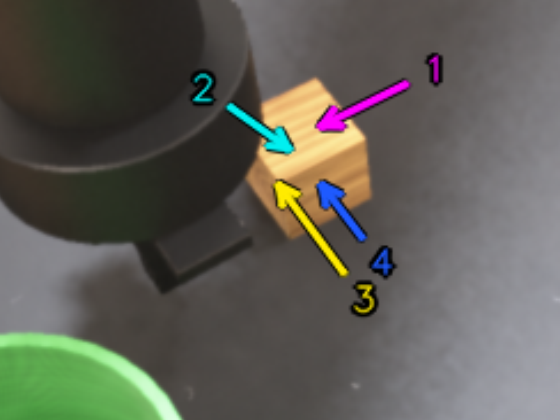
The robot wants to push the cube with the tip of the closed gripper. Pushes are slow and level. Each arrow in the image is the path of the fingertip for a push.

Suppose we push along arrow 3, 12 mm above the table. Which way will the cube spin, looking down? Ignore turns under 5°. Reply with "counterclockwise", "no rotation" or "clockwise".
clockwise

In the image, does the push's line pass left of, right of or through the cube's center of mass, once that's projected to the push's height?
Left of it

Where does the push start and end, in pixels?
From (343, 272) to (278, 185)
